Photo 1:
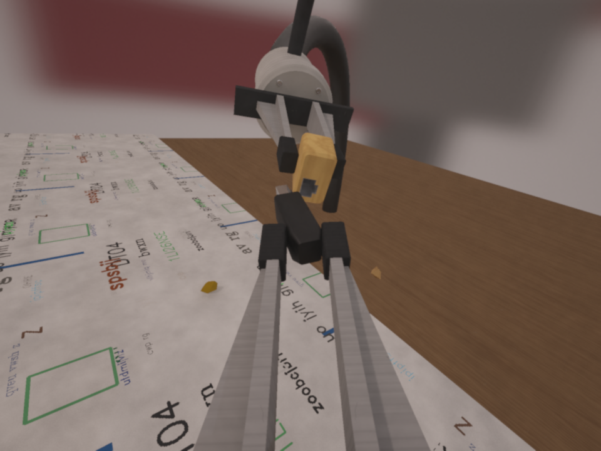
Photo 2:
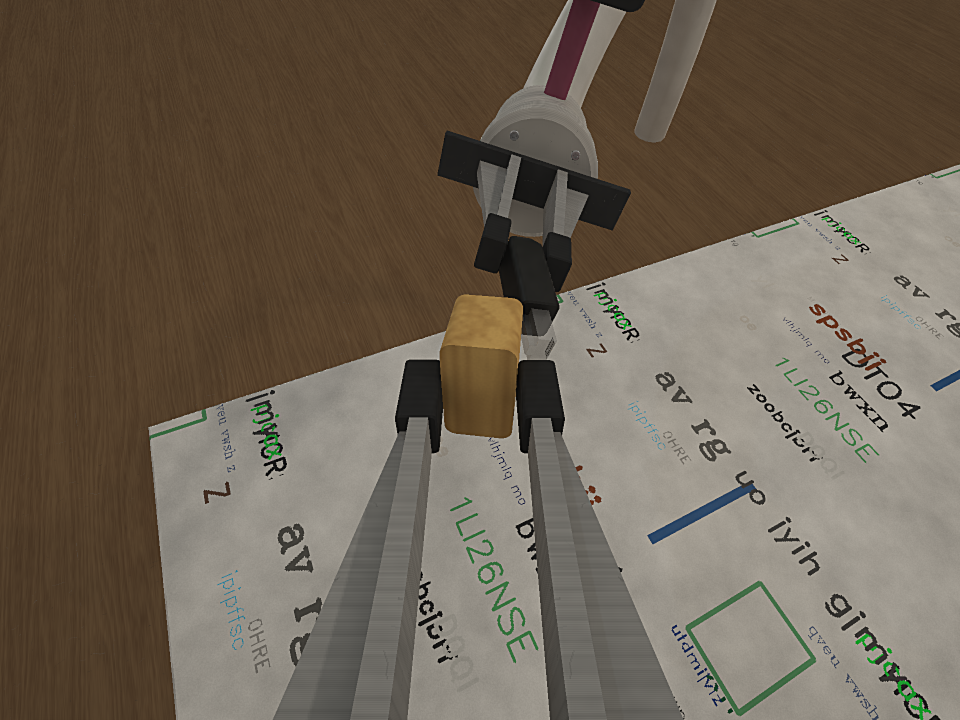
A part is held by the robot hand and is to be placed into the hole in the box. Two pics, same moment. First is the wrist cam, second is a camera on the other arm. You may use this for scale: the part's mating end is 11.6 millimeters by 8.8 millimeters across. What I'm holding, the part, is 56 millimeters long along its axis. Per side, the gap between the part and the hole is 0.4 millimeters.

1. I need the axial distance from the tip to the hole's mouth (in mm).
7.1 mm
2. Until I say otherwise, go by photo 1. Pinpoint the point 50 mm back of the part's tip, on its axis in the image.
[306, 243]
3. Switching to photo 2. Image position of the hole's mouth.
[496, 354]
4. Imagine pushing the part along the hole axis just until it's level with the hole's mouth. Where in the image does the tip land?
[541, 365]
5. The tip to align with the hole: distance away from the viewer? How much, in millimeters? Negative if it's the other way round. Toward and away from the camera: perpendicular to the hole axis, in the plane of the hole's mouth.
-2.4
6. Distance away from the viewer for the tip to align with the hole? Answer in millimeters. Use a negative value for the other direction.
-2.4
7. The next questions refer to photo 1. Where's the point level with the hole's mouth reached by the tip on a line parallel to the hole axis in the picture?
[282, 187]
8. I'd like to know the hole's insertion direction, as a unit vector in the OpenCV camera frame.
[-0.02, -0.67, 0.75]
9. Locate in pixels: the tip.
[281, 194]
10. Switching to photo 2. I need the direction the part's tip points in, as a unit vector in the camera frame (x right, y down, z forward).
[0.10, 0.78, -0.62]
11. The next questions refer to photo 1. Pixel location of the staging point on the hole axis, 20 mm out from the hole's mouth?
[308, 208]
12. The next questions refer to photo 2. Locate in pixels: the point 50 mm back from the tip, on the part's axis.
[520, 259]
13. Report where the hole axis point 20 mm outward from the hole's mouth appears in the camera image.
[502, 319]
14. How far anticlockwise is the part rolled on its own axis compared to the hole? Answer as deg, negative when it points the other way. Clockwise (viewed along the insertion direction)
14
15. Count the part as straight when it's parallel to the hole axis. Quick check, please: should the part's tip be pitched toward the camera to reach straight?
Yes
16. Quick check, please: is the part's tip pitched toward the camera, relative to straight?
No
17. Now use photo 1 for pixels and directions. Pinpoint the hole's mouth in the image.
[307, 188]
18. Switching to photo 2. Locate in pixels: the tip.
[542, 351]
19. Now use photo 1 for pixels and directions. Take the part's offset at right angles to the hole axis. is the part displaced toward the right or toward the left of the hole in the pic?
toward the left
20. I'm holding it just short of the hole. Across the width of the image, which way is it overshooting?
To the left.
